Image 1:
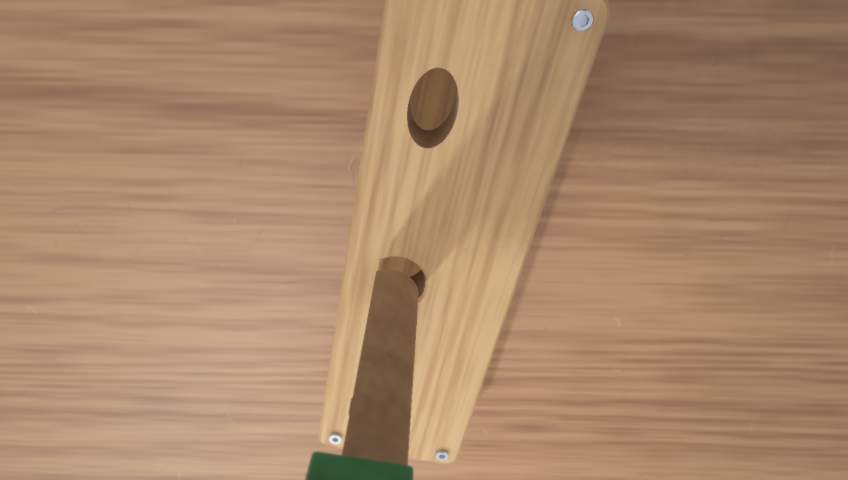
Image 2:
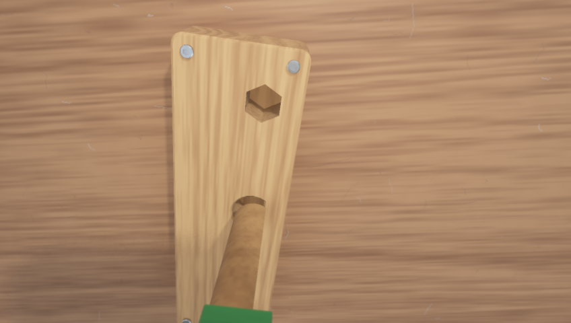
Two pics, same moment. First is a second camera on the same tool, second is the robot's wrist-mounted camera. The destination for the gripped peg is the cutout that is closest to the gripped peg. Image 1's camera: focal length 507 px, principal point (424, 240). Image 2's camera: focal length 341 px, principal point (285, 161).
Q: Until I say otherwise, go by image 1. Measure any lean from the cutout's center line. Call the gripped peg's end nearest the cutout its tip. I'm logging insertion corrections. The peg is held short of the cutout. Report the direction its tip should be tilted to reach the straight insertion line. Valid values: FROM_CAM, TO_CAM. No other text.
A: FROM_CAM

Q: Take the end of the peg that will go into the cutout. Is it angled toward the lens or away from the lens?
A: Toward the lens

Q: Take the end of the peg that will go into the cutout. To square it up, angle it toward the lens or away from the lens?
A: Away from the lens

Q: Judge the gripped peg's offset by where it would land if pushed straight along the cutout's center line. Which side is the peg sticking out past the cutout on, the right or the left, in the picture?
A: left

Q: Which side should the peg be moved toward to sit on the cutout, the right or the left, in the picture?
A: right
